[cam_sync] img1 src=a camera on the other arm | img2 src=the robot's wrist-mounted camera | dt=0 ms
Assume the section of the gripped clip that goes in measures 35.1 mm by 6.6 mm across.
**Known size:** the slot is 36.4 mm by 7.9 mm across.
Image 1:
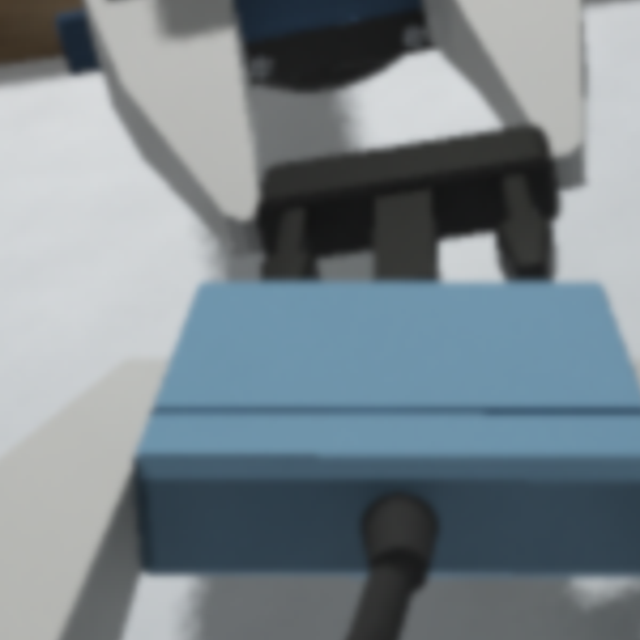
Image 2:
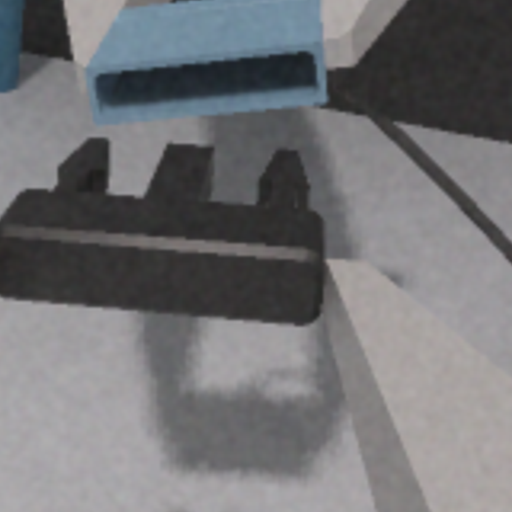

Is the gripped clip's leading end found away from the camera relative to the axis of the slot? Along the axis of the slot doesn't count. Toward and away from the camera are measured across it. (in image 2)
yes

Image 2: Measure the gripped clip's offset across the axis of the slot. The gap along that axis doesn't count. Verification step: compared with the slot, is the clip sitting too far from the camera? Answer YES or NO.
YES

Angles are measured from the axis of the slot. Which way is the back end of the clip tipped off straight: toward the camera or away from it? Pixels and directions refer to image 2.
The back end is tipped toward the camera.

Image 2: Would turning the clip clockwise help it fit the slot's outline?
No.

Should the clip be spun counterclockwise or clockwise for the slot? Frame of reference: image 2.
Counterclockwise

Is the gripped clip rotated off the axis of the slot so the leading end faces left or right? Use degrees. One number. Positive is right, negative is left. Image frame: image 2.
+2

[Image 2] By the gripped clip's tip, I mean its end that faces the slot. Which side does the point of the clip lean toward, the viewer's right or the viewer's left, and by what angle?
The viewer's right, 2°
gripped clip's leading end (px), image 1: [408, 308]
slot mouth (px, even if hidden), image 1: [399, 332]
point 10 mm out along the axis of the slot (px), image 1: [399, 294]
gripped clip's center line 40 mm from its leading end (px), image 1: [406, 174]
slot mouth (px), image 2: [204, 85]
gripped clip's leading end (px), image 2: [190, 164]
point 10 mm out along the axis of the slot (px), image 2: [198, 107]
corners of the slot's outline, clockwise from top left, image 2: [92, 74], [314, 50], [319, 96], [100, 118]
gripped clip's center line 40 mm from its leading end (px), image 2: [149, 277]
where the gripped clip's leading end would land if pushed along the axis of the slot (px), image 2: [202, 116]
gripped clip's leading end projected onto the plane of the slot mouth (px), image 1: [409, 382]

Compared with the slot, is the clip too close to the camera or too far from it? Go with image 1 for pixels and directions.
Too far
